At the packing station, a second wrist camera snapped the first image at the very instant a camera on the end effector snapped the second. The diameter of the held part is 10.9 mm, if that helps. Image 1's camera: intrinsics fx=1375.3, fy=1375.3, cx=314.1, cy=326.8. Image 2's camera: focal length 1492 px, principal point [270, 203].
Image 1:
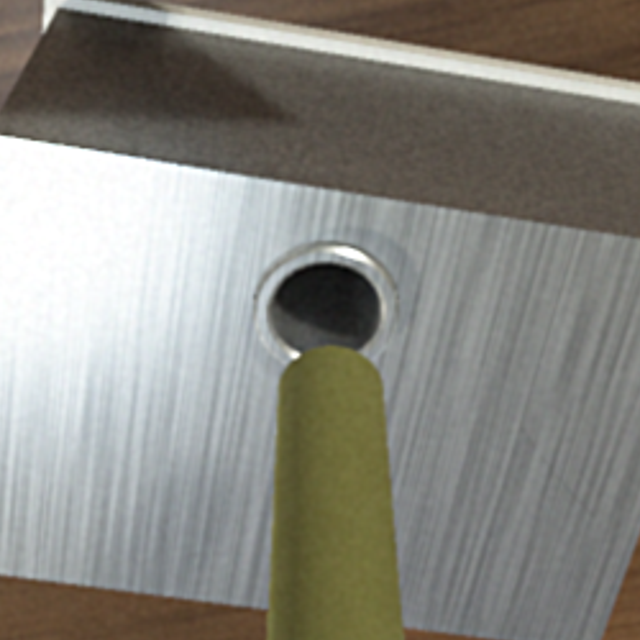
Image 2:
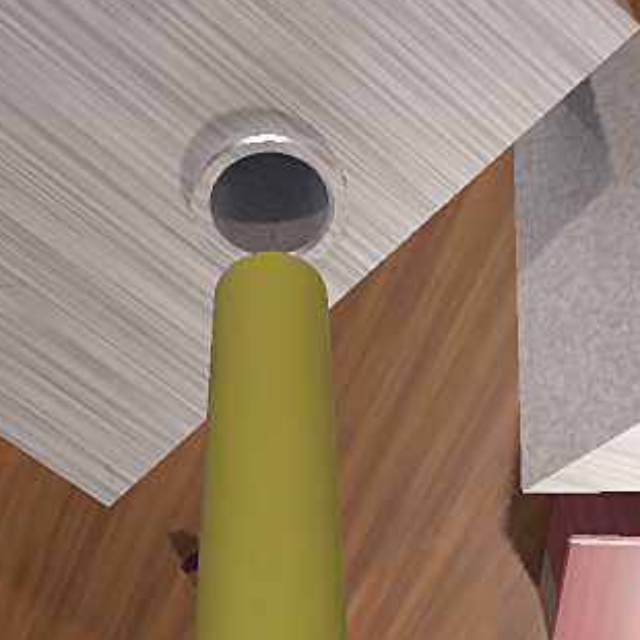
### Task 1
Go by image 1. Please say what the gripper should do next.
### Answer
It's lined up and straight, so push it straight in.
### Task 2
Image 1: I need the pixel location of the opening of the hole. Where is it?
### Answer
[326, 314]
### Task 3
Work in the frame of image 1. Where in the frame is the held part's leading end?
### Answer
[330, 391]
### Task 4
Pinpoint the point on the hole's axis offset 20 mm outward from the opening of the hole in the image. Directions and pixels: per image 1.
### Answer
[327, 411]
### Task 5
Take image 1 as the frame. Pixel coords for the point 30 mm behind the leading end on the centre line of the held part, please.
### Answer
[334, 583]
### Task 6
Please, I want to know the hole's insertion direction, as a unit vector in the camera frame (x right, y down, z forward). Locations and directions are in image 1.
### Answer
[0.00, -0.50, 0.87]
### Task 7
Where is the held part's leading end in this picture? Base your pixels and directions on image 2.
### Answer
[270, 299]
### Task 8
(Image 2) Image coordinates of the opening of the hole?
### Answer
[269, 207]
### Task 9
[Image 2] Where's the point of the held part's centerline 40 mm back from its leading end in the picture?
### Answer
[270, 605]
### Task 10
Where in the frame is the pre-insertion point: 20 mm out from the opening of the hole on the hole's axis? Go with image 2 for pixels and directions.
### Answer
[269, 313]
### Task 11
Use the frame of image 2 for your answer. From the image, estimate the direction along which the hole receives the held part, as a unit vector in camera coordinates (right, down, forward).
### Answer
[0.00, -0.50, 0.87]
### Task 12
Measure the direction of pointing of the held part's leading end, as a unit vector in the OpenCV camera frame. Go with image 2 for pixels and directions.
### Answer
[0.00, -0.50, 0.87]
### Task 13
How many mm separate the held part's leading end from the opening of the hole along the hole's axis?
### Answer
16.9 mm
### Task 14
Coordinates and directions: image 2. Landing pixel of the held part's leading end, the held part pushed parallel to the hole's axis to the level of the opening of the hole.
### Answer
[270, 211]
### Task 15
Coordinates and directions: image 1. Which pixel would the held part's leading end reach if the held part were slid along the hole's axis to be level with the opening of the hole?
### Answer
[329, 311]
